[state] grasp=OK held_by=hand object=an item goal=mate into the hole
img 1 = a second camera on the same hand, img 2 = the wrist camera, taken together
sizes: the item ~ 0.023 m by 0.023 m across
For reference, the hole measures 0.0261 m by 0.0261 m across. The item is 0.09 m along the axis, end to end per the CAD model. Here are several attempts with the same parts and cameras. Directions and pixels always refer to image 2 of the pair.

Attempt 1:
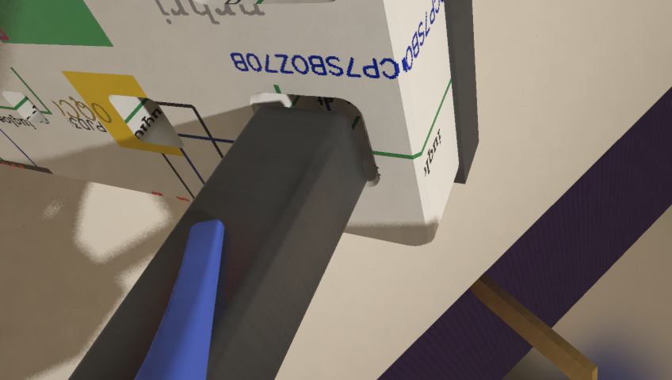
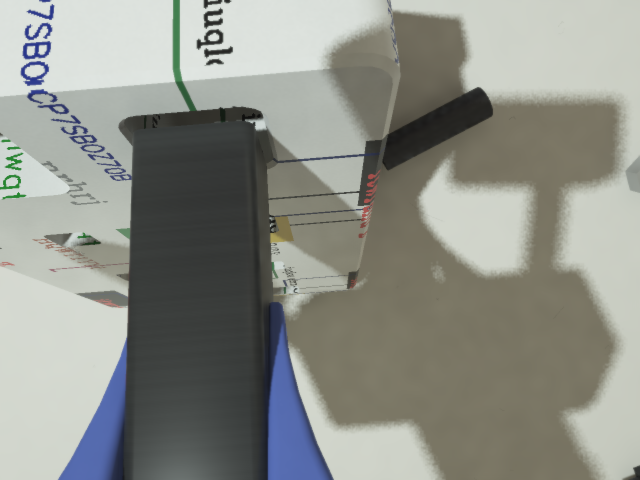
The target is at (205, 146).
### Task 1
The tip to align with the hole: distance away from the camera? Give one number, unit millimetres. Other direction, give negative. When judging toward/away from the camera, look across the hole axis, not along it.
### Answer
0.0
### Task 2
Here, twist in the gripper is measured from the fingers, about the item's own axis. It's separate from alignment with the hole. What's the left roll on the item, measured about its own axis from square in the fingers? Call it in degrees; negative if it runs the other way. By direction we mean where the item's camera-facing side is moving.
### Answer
0
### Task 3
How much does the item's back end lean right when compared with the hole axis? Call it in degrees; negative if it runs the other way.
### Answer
0
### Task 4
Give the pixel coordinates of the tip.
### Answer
(205, 152)
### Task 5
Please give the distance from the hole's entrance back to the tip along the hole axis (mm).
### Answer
1.3

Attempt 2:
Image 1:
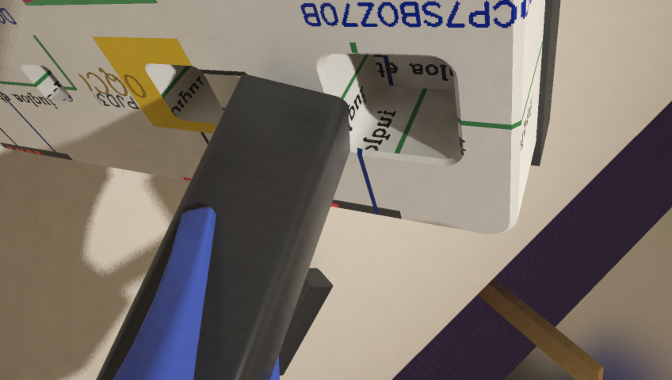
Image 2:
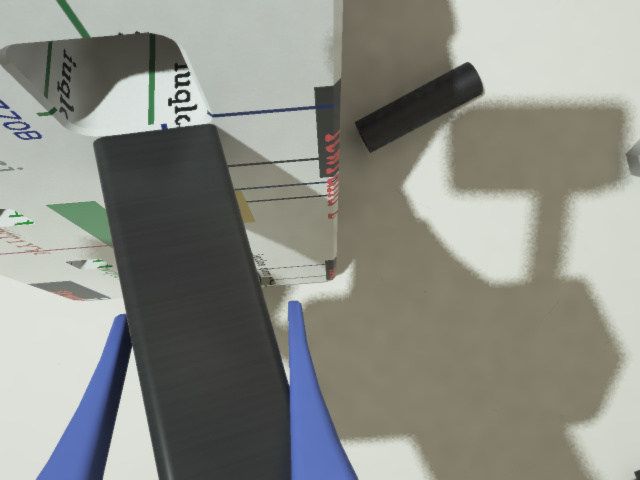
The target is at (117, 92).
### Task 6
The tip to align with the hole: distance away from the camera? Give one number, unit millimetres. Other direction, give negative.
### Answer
-18.7
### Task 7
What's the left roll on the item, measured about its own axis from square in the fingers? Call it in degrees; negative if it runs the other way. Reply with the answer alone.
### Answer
-16
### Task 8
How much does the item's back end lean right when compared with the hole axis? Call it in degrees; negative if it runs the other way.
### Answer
12
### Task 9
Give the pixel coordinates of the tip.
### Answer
(159, 160)
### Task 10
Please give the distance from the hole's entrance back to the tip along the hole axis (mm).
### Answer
3.3

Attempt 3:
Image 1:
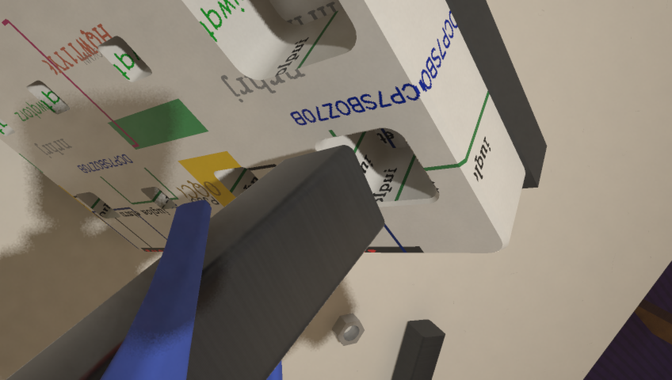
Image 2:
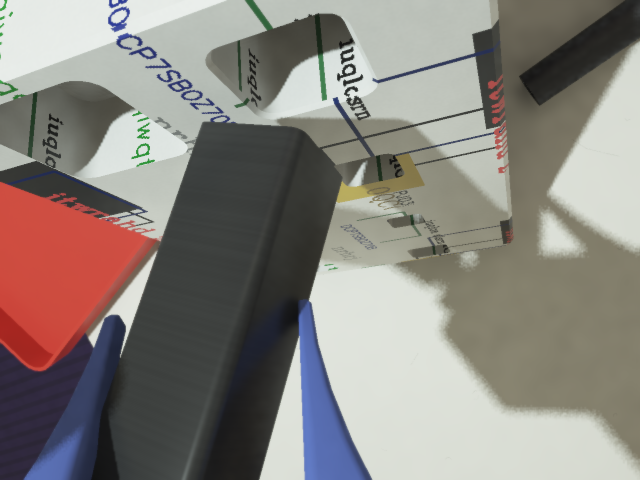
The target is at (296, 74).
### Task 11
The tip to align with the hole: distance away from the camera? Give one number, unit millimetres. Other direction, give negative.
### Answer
-6.2
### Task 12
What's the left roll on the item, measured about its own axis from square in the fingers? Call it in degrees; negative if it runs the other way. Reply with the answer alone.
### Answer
22
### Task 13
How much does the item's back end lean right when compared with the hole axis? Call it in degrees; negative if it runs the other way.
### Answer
-19
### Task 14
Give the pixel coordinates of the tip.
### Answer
(274, 152)
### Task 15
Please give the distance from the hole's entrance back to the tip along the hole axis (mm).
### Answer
13.5

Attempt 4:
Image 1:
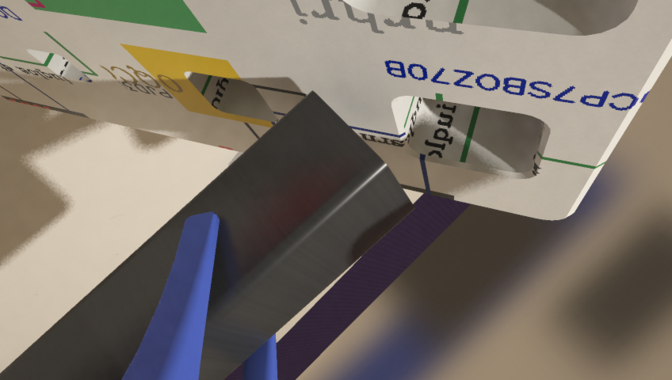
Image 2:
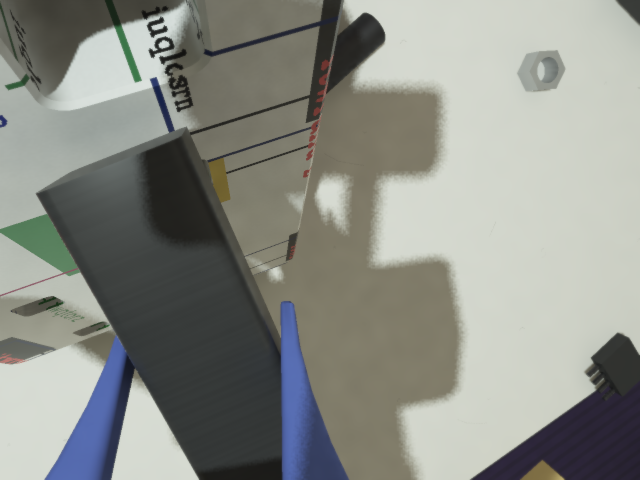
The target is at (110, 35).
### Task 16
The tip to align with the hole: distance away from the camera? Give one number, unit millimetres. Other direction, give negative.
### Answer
-17.5
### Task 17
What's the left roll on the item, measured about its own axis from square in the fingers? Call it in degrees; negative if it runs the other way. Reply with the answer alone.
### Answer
-11
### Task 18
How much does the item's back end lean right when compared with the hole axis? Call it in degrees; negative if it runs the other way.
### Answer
7
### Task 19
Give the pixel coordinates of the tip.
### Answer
(119, 156)
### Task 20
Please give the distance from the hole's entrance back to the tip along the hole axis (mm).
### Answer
8.7

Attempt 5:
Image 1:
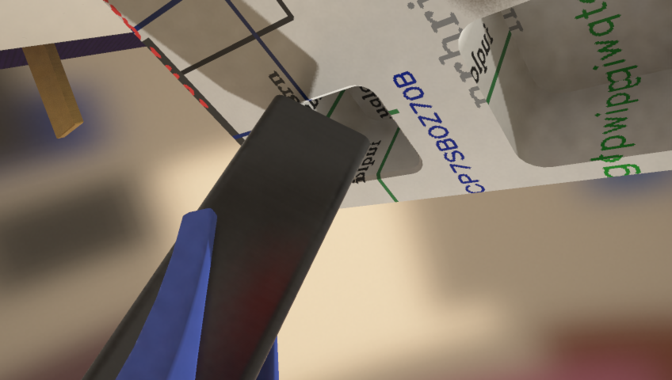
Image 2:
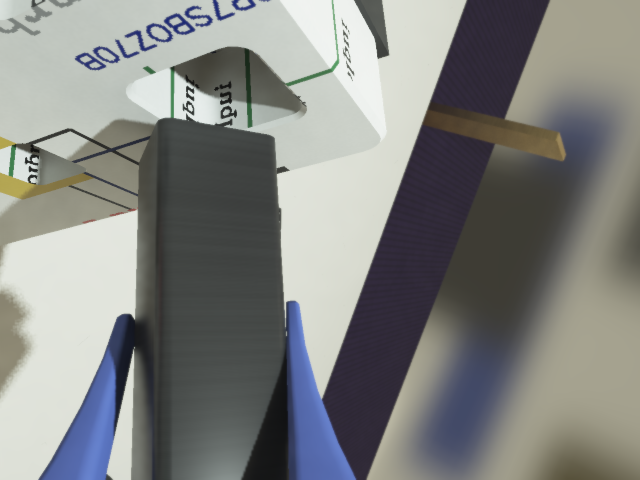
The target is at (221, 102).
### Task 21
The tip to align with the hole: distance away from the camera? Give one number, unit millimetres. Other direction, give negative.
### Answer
-6.6
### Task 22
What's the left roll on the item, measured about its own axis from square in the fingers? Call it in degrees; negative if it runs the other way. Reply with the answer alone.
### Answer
-30
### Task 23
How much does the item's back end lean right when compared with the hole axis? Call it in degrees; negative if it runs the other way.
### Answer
0
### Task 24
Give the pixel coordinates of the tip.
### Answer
(205, 152)
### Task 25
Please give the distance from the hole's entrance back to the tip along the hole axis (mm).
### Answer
7.6

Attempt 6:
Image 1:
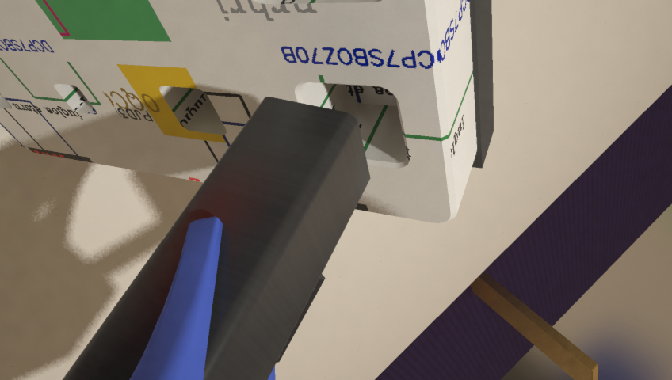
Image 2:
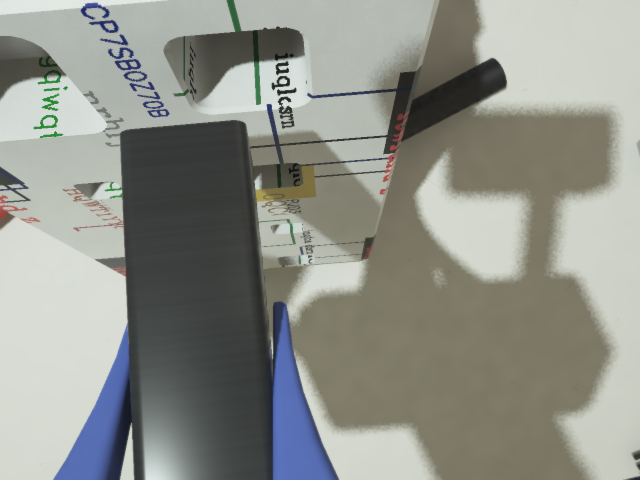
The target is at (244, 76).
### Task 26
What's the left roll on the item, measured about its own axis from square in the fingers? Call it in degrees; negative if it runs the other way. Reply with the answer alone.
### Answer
-5
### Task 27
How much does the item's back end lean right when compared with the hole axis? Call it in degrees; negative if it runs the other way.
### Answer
3
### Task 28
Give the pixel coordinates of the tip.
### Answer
(192, 150)
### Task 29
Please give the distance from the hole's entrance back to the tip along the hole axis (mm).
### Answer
16.3
